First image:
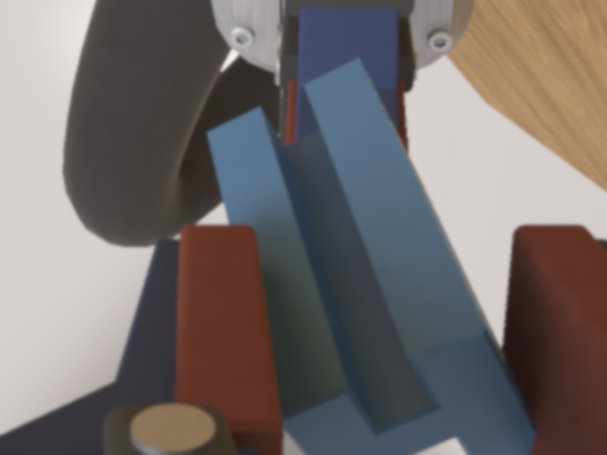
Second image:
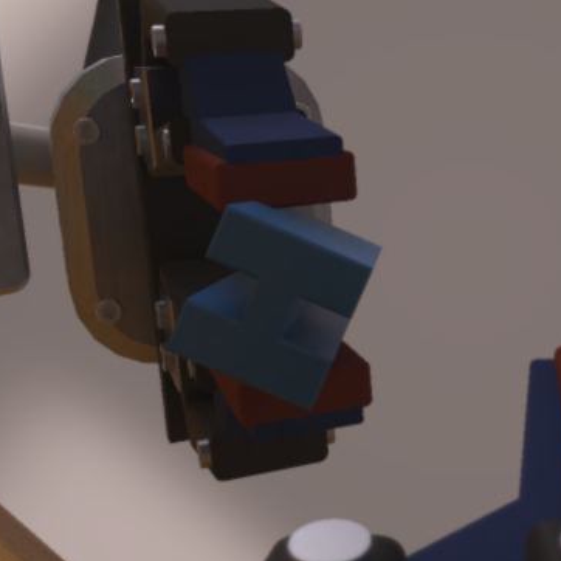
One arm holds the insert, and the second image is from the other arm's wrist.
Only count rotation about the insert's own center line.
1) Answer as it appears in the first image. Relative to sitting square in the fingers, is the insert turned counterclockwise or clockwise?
Counterclockwise
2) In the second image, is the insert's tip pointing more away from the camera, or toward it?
Toward
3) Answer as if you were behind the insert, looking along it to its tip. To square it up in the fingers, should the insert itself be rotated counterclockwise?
No
